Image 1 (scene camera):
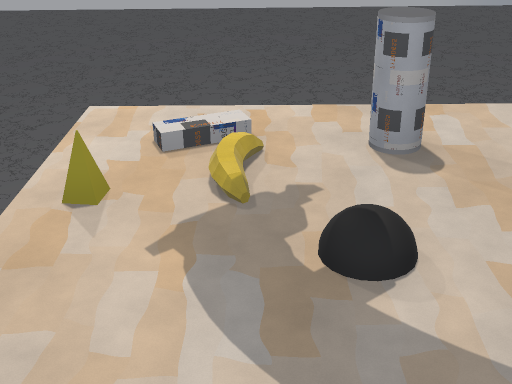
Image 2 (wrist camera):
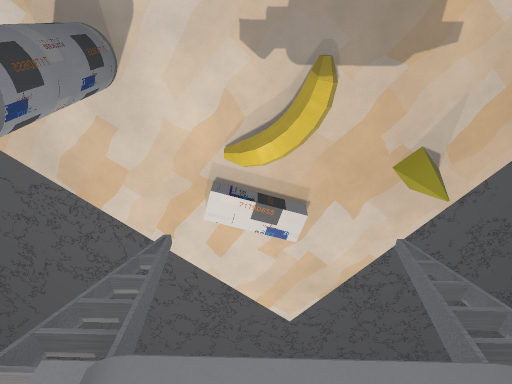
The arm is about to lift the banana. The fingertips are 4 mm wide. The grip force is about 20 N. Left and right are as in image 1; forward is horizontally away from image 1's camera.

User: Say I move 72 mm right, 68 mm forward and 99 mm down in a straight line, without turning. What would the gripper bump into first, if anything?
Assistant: Nothing
